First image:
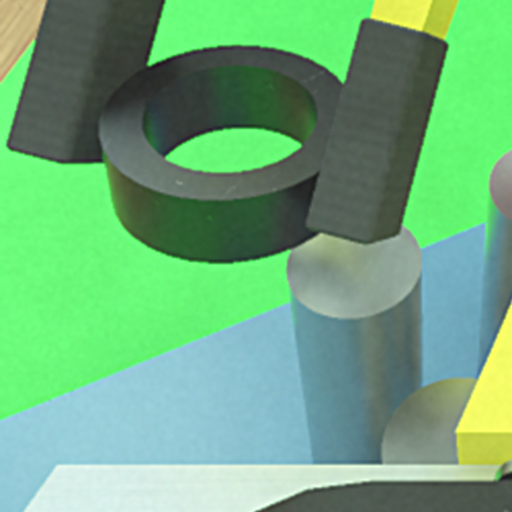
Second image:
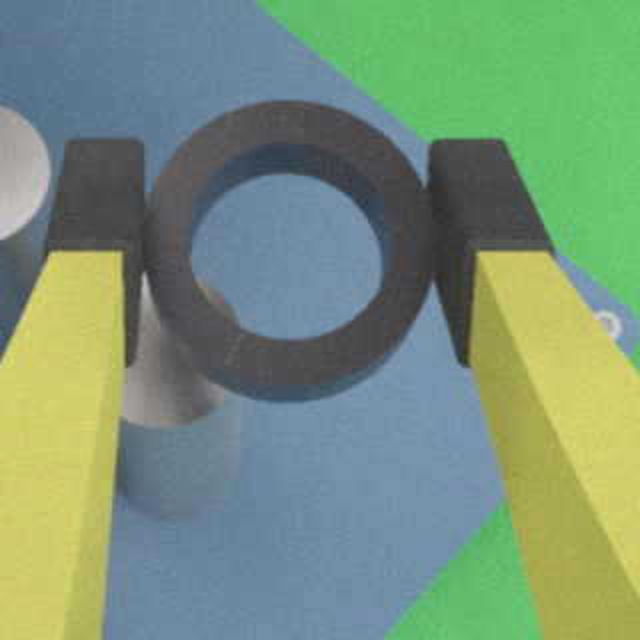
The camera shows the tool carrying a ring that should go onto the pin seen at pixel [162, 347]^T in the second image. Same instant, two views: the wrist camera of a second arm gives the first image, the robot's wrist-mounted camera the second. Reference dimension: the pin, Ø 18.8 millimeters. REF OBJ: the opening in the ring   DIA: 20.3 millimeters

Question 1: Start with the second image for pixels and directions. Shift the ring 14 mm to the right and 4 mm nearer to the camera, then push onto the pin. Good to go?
No. That move goes the wrong way. Tilt the ring's tail end 6° further from the camera, pivoting on its leading end. Move the ring 14 mm to the left and 4 mm nearer to the camera. Then push it straight on.
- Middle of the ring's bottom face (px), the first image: (237, 180)
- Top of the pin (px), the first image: (355, 262)
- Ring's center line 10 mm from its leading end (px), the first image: (232, 121)
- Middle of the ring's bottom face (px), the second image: (285, 265)
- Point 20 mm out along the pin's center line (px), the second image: (156, 293)
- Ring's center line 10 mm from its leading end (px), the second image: (288, 241)
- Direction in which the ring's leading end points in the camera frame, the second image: [0.01, 0.30, 0.95]
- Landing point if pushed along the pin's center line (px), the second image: (280, 313)
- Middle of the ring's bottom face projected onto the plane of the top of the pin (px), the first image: (251, 260)
